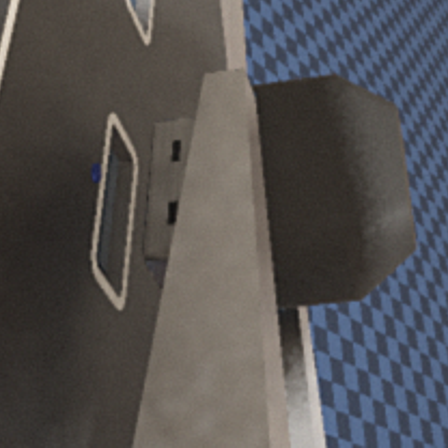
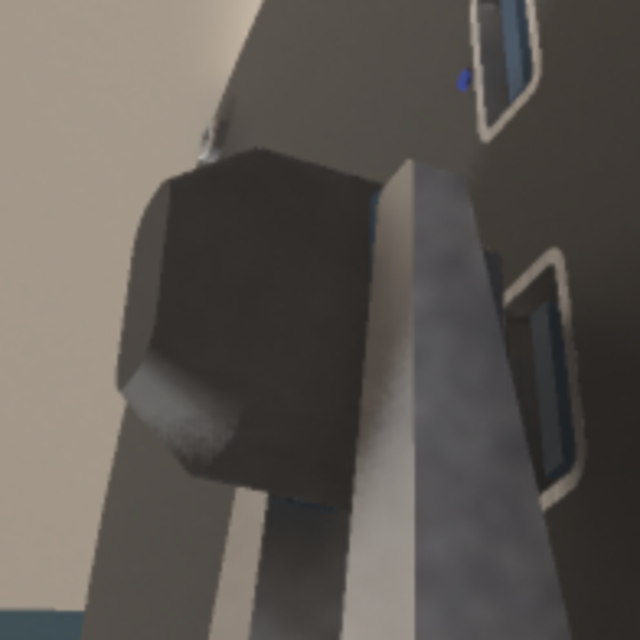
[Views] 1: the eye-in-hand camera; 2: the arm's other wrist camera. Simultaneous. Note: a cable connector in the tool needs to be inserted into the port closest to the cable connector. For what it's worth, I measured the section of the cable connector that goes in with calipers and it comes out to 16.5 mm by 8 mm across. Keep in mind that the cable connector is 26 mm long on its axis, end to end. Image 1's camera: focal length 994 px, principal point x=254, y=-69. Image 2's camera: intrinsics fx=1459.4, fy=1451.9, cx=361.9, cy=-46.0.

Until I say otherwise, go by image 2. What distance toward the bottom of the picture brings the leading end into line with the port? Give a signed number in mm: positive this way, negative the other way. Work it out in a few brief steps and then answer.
Leading end at x=482, y=369, port at x=536, y=382
Gap along the axis ≈ 4.7 mm
Pushed straight in, it lands at x=536, y=384
Its miss has a component of 1.3 px toward the bottom of the picture
Scale that way ≈ 13.85 px/mm
Offset = 1.3 / 13.85 = 0.1 mm
Answer: -0.1

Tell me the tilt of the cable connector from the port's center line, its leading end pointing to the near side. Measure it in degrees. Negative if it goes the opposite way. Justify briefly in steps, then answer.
Leading end at x=482, y=369
20 mm back along its center line: x=229, y=303
If it were straight, that would be at x=229, y=303
The difference has a component of 0.3 px to the far side
At about 4.29 px/mm, that's 0.3 / 4.29 = 0.1 mm
Its tail end leans asin(0.1 / 20) = 0° that way
Answer: 0

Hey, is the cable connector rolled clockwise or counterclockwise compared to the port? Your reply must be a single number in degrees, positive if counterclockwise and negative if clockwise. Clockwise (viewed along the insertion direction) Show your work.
Across its leading end, its midline runs from x=475, y=273 to x=488, y=476
Matched to the port, that would run from x=475, y=273 to x=488, y=476
So it's rolled about 0°
Answer: 0

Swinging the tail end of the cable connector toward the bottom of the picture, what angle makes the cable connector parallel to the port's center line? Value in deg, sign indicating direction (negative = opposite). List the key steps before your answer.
Leading end at x=482, y=369
20 mm back along its center line: x=229, y=303
If it were straight, that would be at x=229, y=303
The difference has a component of 0.3 px toward the bottom of the picture
At about 14.89 px/mm, that's 0.3 / 14.89 = 0.0 mm
Its tail end leans asin(0.0 / 20) = 0° that way
Answer: 0
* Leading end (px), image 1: x=158, y=204
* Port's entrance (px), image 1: x=116, y=208
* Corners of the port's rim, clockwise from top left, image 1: x=112, y=119, x=134, y=161, x=120, y=301, x=94, y=263
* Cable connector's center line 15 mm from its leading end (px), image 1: x=297, y=187
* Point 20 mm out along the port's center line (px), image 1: x=300, y=186
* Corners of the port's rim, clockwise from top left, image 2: x=500, y=311, x=555, y=258, x=578, y=466, x=516, y=515
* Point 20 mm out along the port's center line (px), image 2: x=291, y=318
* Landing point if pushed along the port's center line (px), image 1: x=116, y=209
